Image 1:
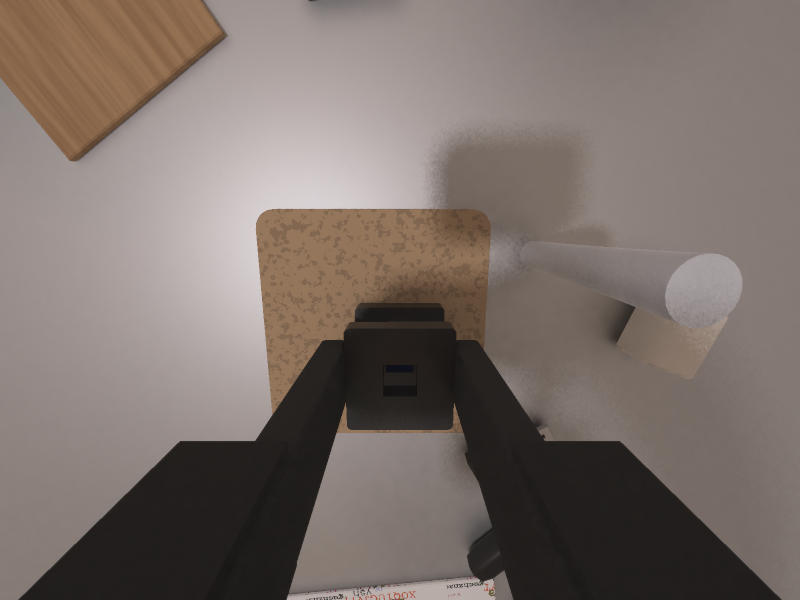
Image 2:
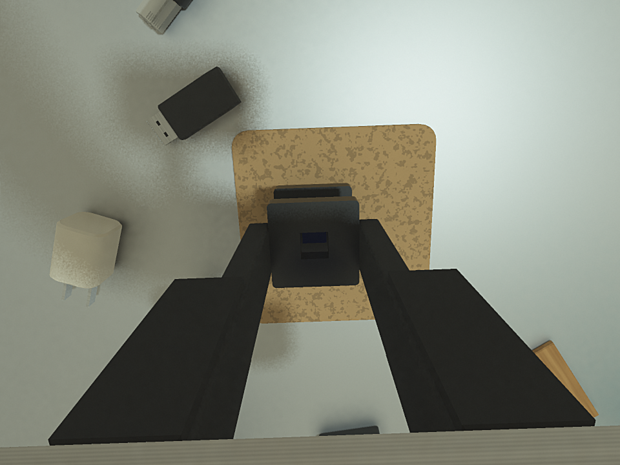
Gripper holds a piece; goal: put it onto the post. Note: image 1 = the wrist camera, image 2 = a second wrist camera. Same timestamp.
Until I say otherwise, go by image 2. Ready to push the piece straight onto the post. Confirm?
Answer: Yes. It's lined up and straight, so guide it straight on.
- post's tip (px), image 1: [399, 359]
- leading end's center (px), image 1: [399, 370]
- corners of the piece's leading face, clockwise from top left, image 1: [347, 321], [452, 321], [449, 416], [350, 416]
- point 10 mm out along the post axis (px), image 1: [399, 369]
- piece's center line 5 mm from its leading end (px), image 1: [400, 376]
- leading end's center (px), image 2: [314, 239]
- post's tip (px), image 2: [314, 231]
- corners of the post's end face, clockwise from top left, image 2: [301, 220], [325, 219], [326, 242], [302, 243]
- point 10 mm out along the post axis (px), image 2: [314, 238]
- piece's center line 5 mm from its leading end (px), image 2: [314, 242]
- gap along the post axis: 11.1 mm
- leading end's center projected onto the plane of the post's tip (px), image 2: [314, 231]
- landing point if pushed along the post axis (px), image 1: [399, 359]
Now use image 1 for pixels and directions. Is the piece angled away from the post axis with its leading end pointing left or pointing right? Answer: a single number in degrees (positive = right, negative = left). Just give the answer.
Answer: 0
